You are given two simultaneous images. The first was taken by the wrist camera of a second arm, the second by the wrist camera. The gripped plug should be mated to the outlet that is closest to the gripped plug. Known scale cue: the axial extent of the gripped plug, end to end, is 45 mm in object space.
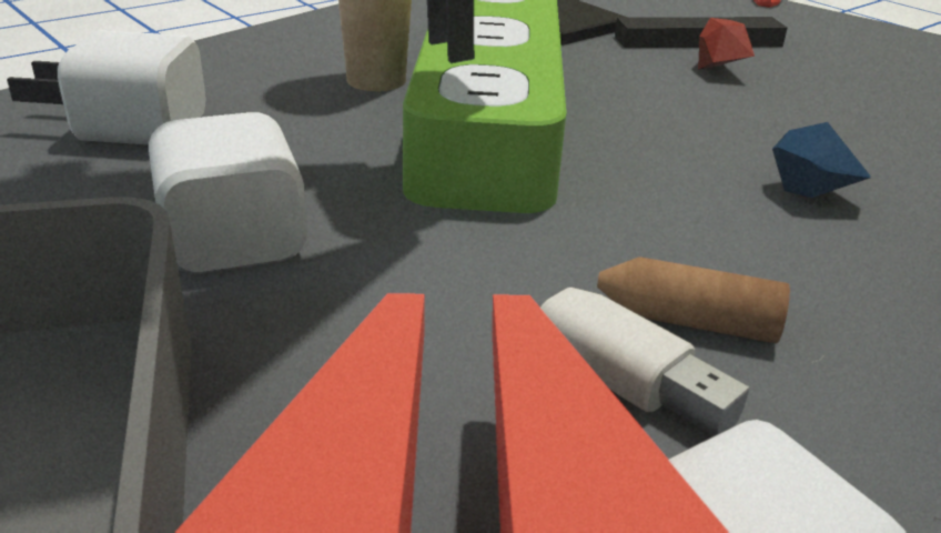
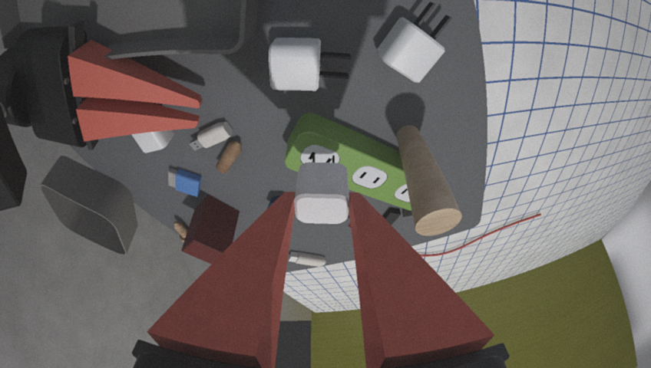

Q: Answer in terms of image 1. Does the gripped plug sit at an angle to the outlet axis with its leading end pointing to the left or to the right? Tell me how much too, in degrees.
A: 3° right
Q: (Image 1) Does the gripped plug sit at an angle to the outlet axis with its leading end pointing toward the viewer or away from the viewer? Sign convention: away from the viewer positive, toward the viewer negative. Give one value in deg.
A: 3
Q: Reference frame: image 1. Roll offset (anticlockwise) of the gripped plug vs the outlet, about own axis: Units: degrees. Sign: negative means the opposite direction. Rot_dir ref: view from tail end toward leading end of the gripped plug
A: 26
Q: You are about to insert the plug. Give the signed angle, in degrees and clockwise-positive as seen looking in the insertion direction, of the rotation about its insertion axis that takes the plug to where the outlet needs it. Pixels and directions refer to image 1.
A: +26°
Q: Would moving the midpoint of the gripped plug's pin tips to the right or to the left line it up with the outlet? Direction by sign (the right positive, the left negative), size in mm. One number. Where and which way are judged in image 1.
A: 8.4
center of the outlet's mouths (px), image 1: [484, 83]
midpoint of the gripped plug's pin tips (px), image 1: [451, 52]
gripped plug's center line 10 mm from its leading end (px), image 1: [450, 11]
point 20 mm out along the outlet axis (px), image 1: [488, 2]
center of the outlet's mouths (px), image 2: [320, 158]
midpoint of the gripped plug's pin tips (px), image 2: [323, 158]
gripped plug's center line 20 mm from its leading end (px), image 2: [322, 179]
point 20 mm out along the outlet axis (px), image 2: [319, 179]
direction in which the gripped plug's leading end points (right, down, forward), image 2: [0.02, -0.70, 0.71]
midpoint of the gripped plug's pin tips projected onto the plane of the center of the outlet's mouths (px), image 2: [323, 150]
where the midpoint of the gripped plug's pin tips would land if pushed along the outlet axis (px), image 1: [450, 83]
